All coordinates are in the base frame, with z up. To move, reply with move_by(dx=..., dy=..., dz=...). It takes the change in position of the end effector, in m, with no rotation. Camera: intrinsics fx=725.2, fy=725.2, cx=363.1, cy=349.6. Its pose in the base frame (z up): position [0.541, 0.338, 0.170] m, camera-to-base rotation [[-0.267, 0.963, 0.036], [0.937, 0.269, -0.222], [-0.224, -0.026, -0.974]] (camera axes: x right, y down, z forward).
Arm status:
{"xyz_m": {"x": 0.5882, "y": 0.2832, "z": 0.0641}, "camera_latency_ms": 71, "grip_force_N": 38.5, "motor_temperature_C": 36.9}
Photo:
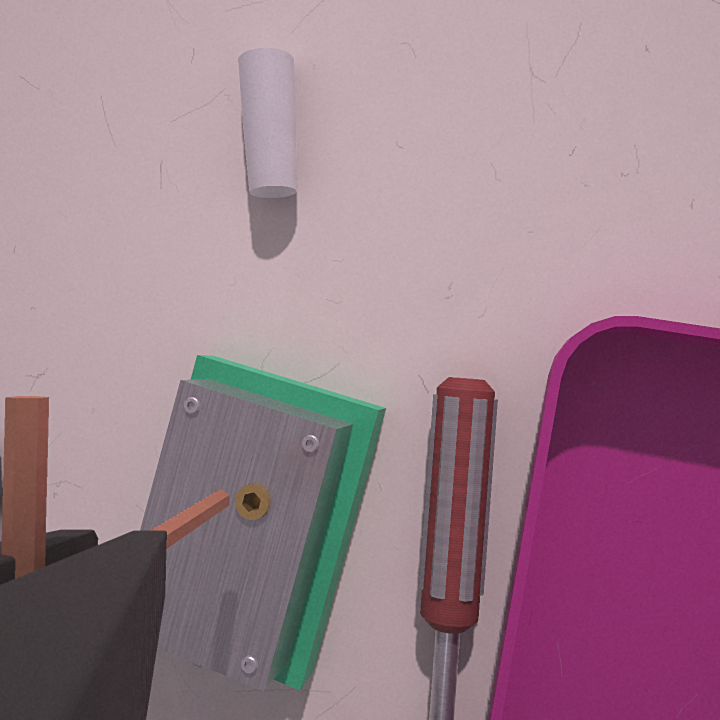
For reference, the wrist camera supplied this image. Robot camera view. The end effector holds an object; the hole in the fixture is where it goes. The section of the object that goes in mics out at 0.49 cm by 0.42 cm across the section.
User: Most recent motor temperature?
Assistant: 36.9 C
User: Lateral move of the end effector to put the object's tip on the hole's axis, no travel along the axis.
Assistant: move_by(dx=0.0044, dy=0.0006, dz=0.0000)
